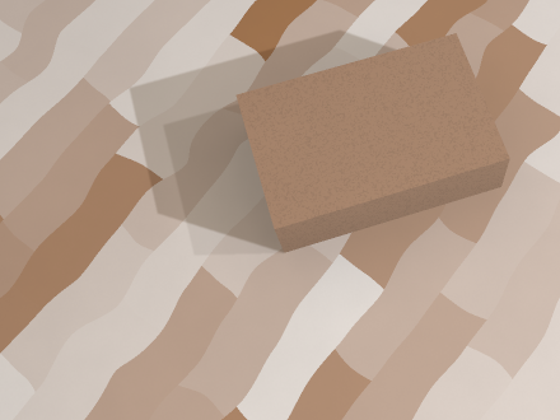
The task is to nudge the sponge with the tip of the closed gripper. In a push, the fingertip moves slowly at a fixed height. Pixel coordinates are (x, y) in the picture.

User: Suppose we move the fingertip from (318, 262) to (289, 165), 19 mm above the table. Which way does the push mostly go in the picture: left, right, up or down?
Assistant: up

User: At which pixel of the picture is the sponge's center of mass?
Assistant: (371, 141)

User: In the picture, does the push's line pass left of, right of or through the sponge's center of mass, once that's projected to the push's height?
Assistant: Left of it

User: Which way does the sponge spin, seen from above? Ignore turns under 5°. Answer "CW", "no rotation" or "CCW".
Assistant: CW
